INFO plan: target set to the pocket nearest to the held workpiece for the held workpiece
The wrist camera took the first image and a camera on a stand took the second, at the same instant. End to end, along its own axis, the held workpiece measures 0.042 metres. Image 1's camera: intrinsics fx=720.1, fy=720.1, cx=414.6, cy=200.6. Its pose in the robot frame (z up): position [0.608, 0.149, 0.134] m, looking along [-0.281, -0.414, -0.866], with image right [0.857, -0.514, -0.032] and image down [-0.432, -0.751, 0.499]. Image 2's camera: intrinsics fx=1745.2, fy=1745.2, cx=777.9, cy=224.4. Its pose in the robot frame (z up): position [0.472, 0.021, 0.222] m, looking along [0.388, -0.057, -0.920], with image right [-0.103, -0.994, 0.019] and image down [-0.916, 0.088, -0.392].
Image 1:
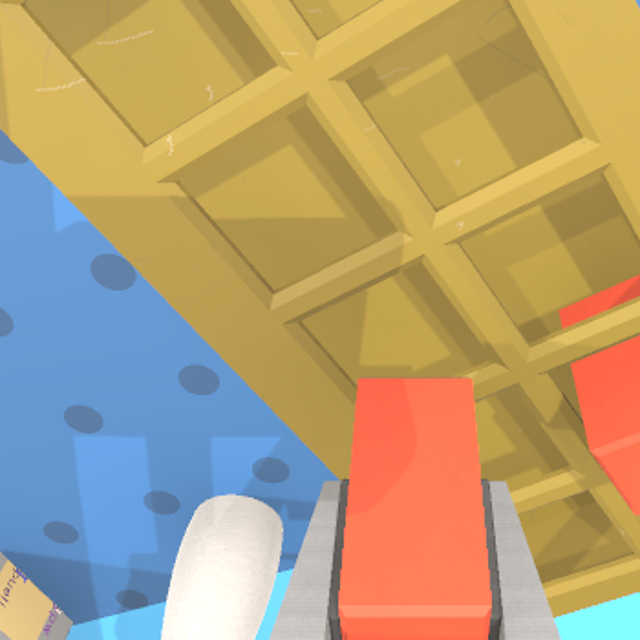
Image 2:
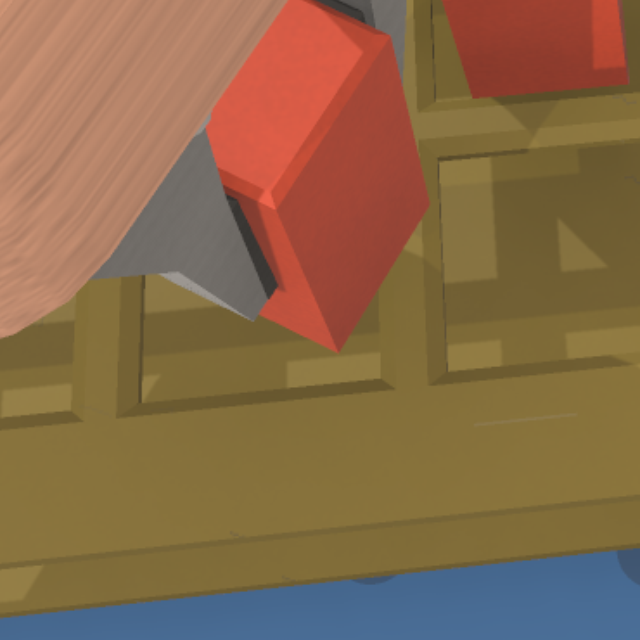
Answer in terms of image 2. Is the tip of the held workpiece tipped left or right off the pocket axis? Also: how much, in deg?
left, 4°

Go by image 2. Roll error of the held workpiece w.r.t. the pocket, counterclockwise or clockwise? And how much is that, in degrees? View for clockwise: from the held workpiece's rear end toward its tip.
clockwise, 32°

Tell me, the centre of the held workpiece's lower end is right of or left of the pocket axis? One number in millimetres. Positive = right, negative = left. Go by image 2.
8.2
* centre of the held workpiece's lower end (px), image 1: (415, 412)
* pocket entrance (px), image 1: (397, 347)
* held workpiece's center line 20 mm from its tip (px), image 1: (415, 508)
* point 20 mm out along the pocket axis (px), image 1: (390, 426)
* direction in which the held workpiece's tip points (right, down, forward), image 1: [0.00, -0.55, 0.83]
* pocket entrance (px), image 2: (257, 275)
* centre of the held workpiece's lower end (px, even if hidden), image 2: (308, 243)
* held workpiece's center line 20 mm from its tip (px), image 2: (277, 169)
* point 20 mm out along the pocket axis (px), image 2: (210, 208)
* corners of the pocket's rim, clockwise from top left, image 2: (140, 180), (372, 158), (378, 374), (134, 400)
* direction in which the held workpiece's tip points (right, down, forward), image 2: [-0.09, 0.39, 0.92]
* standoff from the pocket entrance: 9.5 mm
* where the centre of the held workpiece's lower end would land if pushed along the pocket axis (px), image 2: (326, 273)
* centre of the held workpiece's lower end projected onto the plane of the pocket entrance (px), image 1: (416, 375)

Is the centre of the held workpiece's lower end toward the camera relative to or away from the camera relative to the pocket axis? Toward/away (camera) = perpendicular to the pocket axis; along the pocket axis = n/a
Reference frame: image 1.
away
